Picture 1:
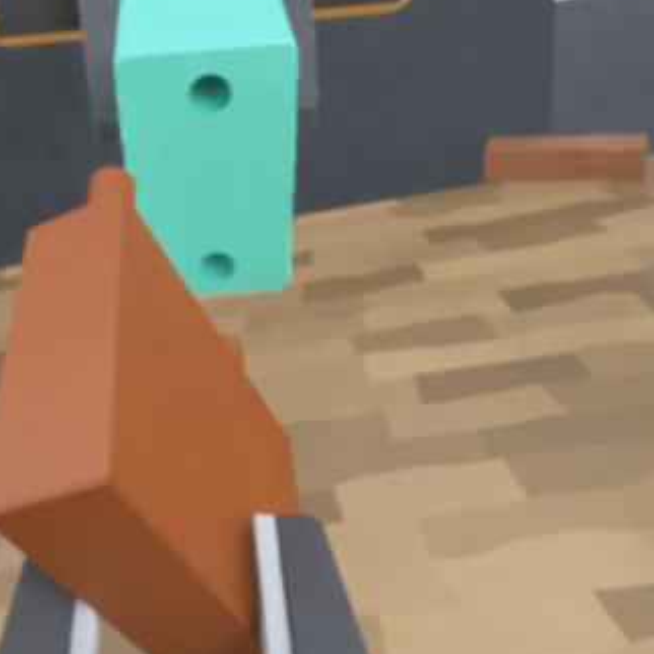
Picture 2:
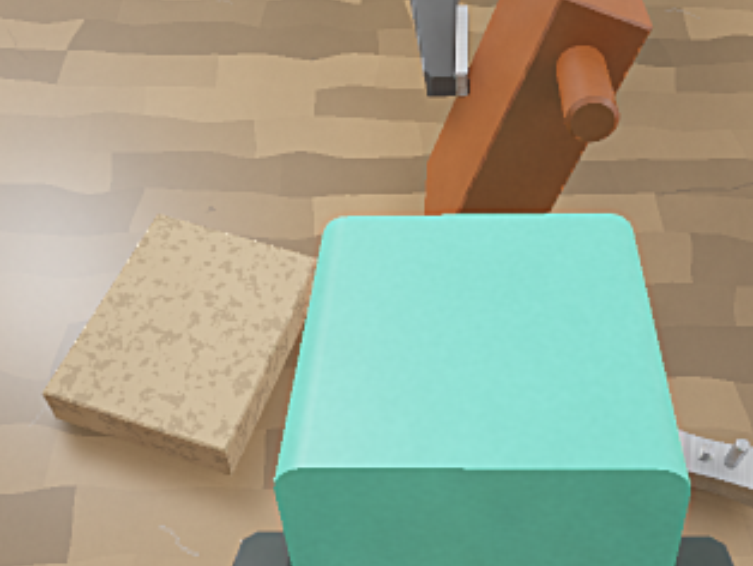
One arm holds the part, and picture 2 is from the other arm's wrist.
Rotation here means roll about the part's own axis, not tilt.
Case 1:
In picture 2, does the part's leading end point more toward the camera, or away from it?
Toward

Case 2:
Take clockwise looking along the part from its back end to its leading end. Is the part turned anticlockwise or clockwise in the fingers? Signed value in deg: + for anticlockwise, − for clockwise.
25

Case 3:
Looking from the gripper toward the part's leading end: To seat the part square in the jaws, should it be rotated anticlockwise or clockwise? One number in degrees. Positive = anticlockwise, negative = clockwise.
-25

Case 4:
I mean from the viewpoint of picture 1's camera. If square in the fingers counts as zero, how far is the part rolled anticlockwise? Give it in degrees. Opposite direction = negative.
25
